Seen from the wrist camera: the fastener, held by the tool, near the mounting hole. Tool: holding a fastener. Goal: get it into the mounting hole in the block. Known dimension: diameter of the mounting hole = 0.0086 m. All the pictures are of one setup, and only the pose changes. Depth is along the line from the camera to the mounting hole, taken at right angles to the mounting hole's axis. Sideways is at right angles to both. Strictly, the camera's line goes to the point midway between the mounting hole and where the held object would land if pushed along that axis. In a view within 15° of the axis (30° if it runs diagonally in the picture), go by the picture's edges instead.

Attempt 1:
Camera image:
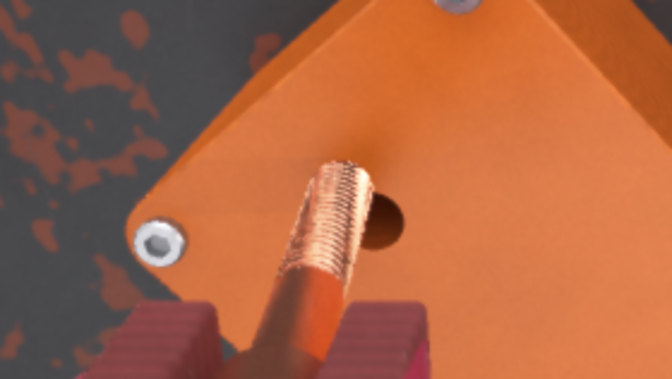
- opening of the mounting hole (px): (371, 221)
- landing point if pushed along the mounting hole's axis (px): (343, 184)

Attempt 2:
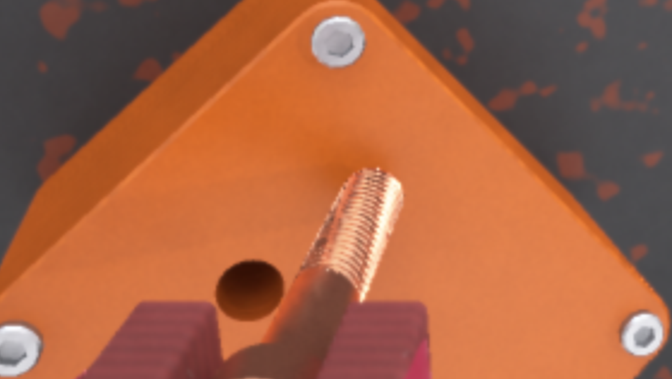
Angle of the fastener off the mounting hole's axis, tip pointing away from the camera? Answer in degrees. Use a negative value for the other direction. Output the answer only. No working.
-4.5
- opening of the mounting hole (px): (250, 290)
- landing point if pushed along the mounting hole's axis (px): (371, 186)

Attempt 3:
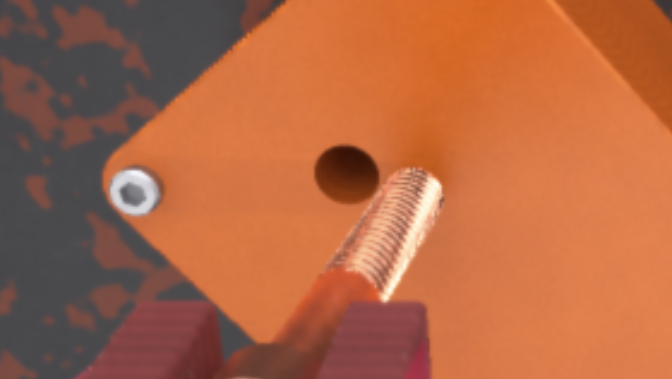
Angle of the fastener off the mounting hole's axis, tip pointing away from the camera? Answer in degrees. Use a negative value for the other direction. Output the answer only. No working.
-2.8
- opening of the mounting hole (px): (346, 175)
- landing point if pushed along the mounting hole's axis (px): (417, 189)

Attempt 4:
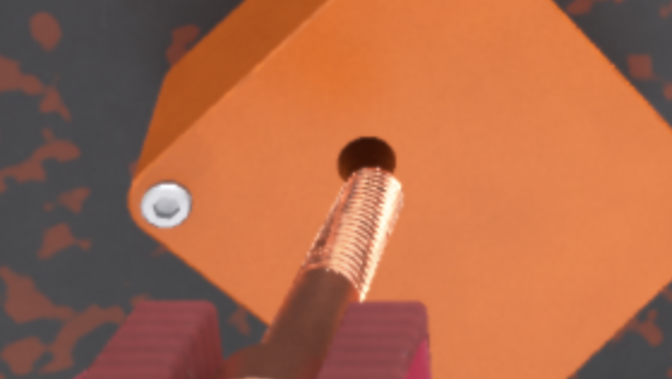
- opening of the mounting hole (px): (366, 163)
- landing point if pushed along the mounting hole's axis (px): (363, 138)

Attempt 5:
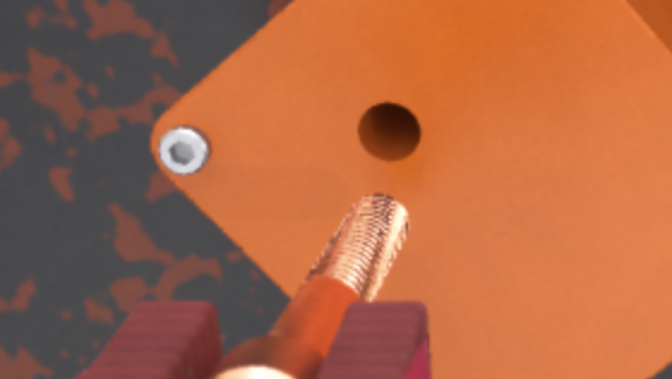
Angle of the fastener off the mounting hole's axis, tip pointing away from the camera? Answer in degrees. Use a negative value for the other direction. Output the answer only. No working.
1.7
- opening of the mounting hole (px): (389, 132)
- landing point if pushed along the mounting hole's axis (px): (392, 194)

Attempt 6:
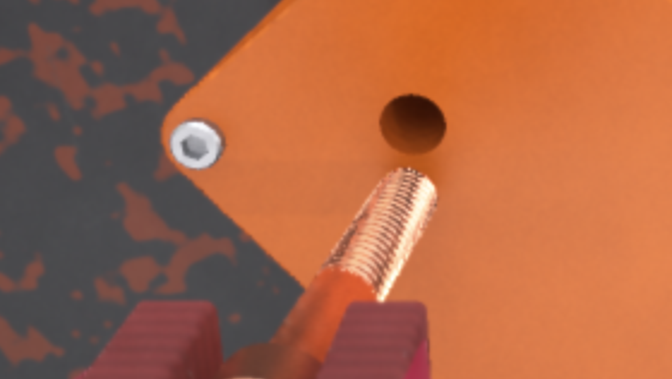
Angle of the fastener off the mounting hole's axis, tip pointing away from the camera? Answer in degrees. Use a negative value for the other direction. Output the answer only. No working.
-2.5
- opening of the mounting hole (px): (412, 124)
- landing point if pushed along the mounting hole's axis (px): (411, 187)

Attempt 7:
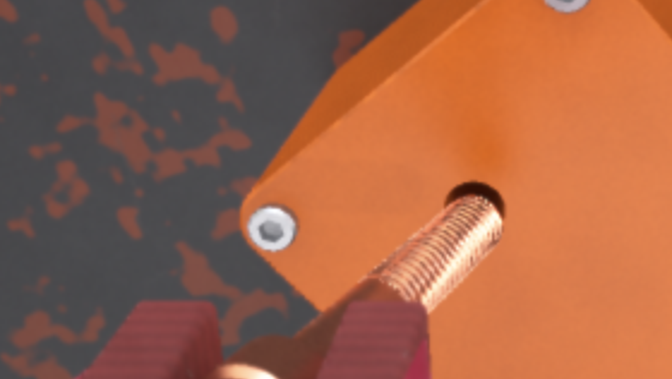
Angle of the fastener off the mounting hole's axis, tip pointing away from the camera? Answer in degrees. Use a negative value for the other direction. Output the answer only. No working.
0.1
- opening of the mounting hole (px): (474, 209)
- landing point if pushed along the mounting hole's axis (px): (484, 190)

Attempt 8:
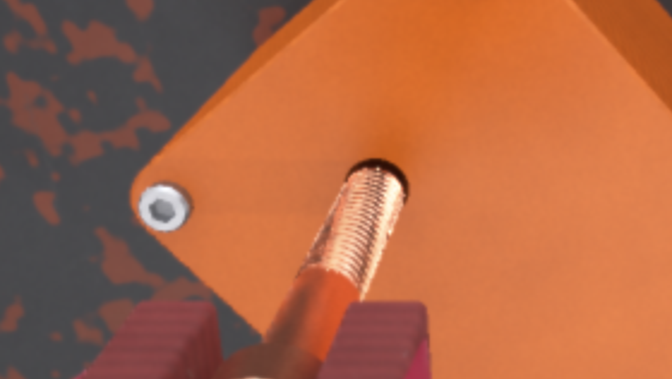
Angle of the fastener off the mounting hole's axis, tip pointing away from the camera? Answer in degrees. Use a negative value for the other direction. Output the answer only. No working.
0.0
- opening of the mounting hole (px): (376, 188)
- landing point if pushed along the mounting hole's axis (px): (376, 188)
